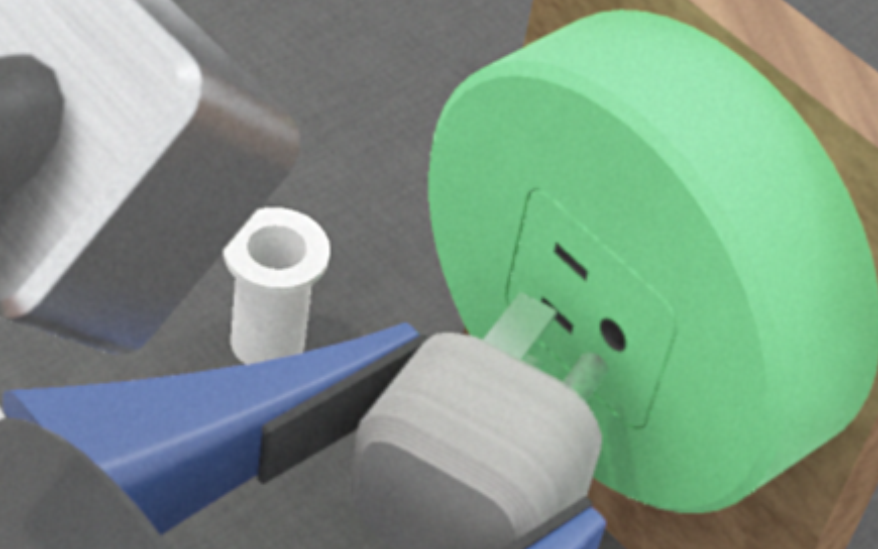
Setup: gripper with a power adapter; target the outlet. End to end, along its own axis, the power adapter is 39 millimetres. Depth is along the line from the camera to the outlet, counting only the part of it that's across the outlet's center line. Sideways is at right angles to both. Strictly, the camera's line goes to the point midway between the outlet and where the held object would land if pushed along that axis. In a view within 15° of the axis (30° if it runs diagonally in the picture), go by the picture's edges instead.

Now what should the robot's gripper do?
Swing the power adapter's tail end 17.6° up in the image and 8.2° away from the camera, pivoting on its tip. Shift the power adapter 2.6 mm up in the image and 4.2 mm towards the camera. Then push it straight in.
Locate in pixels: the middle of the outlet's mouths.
(586, 310)
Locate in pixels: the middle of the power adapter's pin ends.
(561, 344)
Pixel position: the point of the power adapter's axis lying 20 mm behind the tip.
(498, 430)
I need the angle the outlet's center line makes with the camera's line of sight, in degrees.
57.0
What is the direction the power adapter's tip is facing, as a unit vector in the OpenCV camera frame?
[0.56, -0.60, 0.57]
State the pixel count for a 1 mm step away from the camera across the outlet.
3.6
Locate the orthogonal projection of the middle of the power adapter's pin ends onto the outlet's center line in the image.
(565, 322)
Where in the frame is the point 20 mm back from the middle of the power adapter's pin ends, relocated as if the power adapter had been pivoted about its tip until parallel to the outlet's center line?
(463, 403)
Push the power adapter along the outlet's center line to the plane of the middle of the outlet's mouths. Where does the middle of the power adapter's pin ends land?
(582, 332)
